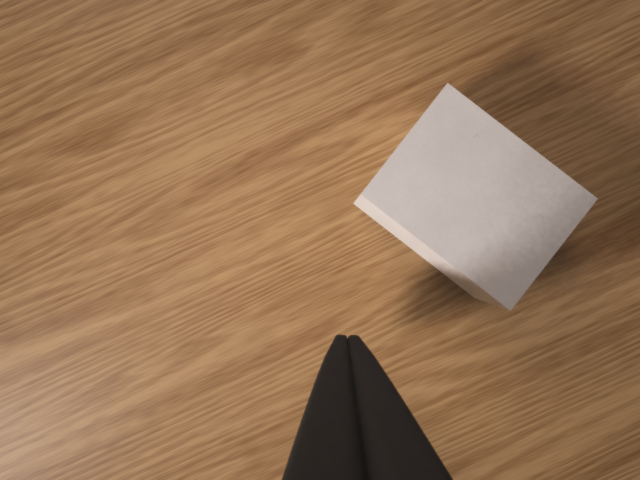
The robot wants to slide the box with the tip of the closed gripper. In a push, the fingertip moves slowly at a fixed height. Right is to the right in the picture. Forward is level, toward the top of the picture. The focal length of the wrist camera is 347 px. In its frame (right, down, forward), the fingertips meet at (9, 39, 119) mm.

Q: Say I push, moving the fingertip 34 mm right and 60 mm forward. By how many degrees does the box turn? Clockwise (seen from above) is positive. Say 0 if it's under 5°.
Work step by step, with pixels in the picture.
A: The push goes from (346, 354) to (445, 178).
In the picture, it goes mostly up.
The center of mass is at (462, 201). Projected to the push's height, it's at (467, 199).
The push's line passes left of the center of mass.
Pushing up, left of the center of mass, turns it clockwise.
Answer: 33
